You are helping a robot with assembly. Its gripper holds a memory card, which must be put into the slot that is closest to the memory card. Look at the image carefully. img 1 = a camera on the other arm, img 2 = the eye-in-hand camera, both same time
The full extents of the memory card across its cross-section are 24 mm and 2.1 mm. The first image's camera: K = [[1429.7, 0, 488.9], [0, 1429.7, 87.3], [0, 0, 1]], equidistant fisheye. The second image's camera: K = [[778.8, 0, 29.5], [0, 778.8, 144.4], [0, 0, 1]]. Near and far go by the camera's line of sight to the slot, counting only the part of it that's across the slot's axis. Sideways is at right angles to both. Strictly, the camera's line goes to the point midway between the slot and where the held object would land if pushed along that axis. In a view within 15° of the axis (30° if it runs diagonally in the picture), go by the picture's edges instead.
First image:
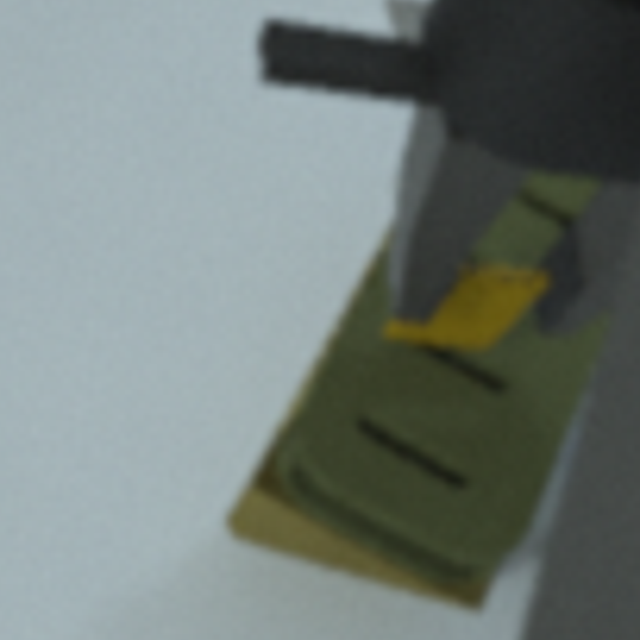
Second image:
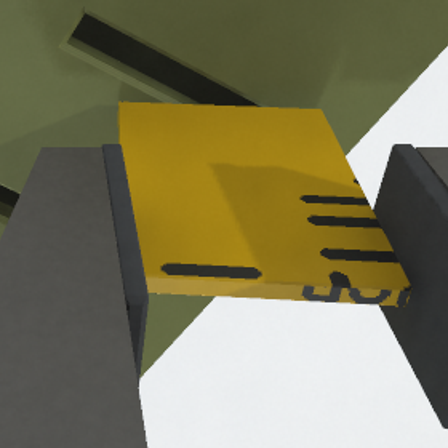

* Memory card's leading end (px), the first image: (435, 340)
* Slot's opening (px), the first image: (458, 359)
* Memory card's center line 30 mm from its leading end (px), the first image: (495, 275)
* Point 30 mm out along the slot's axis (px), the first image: (513, 293)
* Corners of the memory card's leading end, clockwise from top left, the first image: (384, 329), (483, 341), (484, 350), (385, 338)
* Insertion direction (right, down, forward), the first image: [-0.39, 0.60, 0.70]
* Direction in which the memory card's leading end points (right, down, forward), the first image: [-0.44, 0.57, 0.69]
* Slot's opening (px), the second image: (170, 80)
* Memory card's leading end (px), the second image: (217, 112)
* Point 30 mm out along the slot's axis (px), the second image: (210, 237)
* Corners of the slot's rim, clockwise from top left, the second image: (85, 15), (269, 113), (247, 139), (66, 45)
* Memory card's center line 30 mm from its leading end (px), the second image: (261, 275)
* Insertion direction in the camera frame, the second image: [0.03, -0.53, 0.85]
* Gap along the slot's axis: 1.7 mm
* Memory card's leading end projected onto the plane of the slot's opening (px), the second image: (215, 105)
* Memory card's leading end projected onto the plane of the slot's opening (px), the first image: (432, 343)

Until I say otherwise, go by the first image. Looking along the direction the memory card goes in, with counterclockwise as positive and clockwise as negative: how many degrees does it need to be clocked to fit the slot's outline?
-29°

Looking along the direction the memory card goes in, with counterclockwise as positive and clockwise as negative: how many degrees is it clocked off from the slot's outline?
29°

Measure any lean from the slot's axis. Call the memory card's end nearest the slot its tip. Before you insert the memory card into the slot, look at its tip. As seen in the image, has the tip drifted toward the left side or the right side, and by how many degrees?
The left side, 3 degrees

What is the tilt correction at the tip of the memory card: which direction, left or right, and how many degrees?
Right, 3°
